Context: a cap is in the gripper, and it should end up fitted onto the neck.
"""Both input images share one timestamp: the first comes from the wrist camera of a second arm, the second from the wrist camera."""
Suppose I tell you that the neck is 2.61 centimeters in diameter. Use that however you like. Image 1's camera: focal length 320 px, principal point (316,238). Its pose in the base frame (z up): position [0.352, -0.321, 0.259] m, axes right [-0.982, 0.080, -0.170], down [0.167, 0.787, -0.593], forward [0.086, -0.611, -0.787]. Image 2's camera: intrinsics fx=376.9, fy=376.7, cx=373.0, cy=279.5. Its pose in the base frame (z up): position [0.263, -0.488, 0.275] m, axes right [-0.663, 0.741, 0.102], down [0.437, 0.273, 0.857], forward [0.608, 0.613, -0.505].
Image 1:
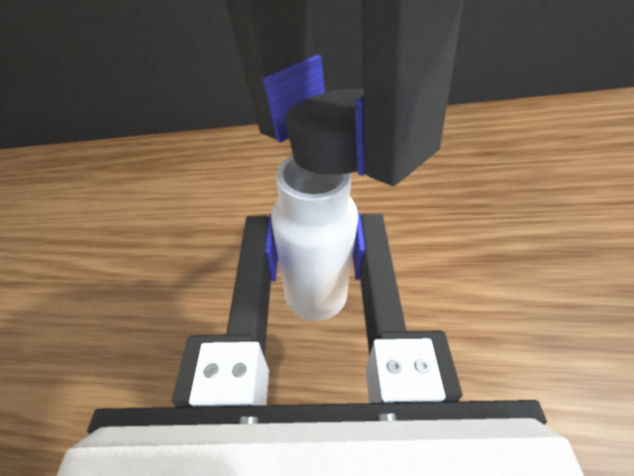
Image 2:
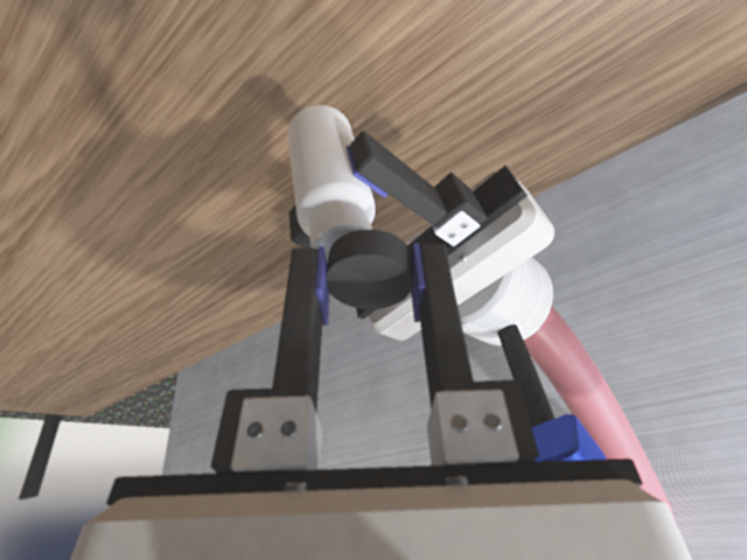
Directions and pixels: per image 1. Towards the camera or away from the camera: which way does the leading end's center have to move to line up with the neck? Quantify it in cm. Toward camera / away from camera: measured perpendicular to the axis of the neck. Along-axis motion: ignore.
Away, 0.20 cm
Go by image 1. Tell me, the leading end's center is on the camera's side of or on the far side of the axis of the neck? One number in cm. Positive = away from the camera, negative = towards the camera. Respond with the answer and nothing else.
-0.20
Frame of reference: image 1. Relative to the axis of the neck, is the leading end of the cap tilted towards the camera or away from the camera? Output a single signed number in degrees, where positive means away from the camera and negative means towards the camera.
-9
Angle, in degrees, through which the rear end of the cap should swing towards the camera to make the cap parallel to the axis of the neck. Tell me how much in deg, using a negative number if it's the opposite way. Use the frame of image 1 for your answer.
9
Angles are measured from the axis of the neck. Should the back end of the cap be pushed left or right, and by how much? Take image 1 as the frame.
Right, 9°
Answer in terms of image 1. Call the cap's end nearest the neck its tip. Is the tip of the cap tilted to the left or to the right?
The tip is tilted to the right.
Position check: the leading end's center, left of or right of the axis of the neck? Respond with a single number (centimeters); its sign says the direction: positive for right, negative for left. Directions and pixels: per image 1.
0.94
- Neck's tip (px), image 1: (313,172)
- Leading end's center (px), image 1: (342,148)
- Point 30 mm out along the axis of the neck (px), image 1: (312,86)
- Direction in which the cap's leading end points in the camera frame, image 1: [0.15, 0.73, 0.66]
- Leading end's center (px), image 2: (370,258)
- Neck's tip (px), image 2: (344,248)
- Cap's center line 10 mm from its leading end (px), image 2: (369,279)
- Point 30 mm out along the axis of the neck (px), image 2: (357,308)
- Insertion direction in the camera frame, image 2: [-0.20, -0.77, 0.60]
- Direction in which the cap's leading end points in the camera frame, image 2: [0.02, -0.78, 0.63]
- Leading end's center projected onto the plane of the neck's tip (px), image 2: (364,237)
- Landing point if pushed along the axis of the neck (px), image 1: (340,177)
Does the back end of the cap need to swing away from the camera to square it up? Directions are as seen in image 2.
Yes
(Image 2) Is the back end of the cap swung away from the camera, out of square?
No
